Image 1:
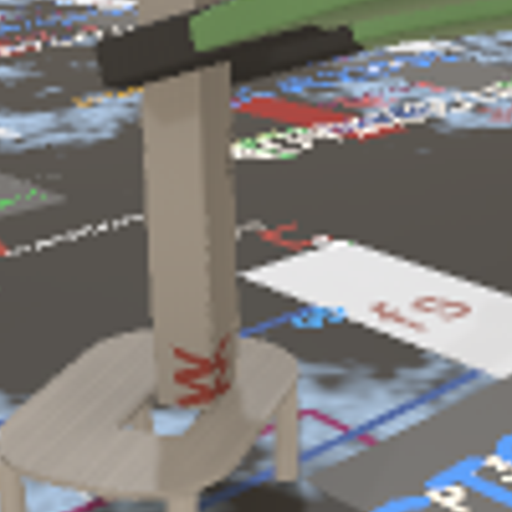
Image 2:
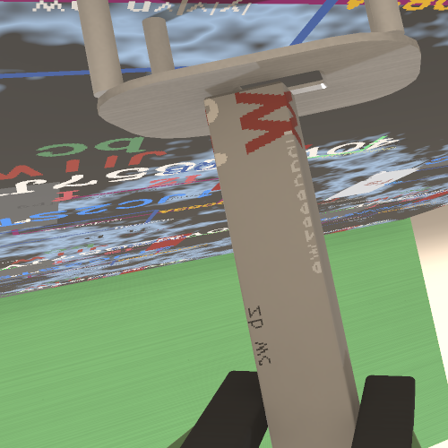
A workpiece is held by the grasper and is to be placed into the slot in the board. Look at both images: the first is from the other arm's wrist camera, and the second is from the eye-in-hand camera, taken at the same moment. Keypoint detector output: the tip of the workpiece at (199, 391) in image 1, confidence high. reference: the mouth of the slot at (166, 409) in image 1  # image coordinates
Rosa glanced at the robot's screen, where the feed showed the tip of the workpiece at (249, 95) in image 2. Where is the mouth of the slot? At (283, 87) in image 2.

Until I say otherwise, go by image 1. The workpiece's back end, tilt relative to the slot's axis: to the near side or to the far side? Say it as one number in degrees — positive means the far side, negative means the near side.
0

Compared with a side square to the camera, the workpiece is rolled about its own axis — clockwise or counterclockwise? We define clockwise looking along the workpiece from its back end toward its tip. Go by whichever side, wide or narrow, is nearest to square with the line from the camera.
clockwise
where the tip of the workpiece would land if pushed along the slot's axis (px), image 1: (199, 398)
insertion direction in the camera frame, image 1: [0.02, 0.94, 0.34]
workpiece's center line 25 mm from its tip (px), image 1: (193, 261)
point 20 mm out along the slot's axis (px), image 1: (160, 305)
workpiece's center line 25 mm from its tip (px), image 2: (276, 223)
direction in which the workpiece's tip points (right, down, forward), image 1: [0.02, 0.94, 0.34]
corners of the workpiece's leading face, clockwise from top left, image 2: (205, 97), (279, 80), (290, 93), (222, 108)
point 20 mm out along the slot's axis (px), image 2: (303, 186)
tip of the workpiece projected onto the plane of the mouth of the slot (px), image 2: (248, 88)

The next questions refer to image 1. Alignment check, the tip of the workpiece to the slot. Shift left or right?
left

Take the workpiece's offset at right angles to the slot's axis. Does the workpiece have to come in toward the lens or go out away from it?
in

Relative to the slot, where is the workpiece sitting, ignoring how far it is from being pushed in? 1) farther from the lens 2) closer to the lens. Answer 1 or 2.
1

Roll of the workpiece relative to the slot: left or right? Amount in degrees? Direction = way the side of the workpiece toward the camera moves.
2° right

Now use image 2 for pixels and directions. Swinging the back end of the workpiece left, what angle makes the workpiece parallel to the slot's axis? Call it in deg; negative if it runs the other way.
0
